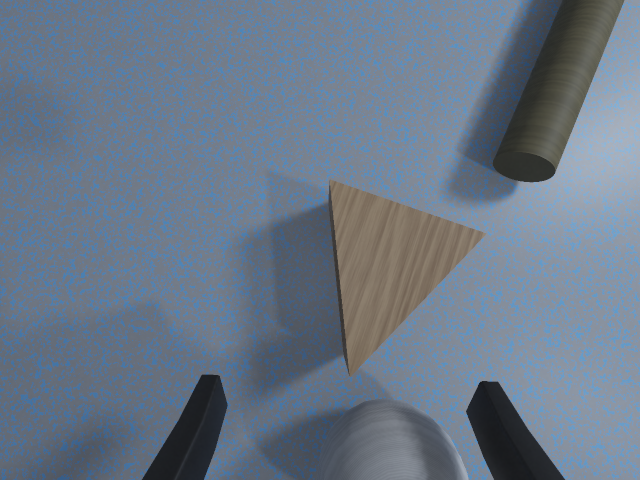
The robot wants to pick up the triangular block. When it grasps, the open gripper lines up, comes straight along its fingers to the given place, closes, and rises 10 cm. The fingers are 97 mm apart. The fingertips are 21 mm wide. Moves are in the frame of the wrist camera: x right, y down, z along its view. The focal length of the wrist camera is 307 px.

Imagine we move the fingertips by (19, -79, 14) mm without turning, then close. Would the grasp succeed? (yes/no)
no
